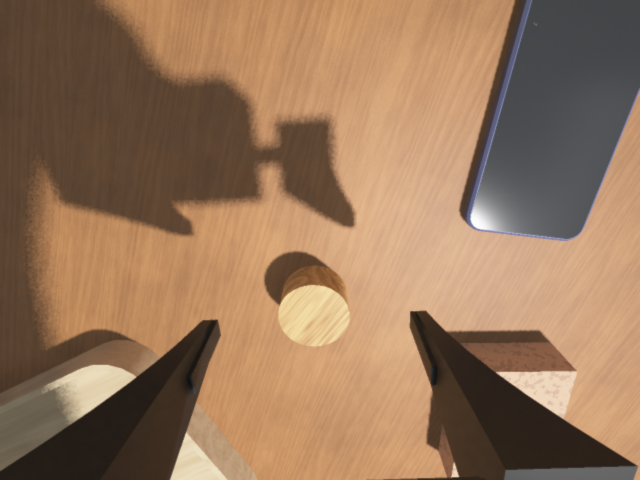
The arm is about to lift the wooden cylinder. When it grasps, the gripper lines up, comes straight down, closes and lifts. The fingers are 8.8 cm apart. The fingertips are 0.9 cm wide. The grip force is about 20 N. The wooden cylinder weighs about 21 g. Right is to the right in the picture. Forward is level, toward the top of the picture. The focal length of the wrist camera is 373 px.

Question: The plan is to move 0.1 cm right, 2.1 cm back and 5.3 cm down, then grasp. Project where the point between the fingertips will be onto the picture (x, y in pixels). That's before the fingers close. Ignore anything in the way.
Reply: [318, 303]

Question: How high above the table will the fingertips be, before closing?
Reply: 1.3 cm

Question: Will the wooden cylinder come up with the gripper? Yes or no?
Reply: Yes

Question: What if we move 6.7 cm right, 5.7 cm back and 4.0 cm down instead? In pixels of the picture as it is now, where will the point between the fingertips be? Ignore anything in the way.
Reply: [425, 364]

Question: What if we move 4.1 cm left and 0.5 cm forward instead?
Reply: [224, 313]

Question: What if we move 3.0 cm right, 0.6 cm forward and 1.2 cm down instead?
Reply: [376, 298]

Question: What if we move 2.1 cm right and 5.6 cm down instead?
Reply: [351, 270]

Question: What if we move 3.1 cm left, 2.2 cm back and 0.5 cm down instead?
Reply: [252, 354]

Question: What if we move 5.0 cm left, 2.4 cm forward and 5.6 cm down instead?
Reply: [230, 232]

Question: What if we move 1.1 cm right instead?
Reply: [336, 323]
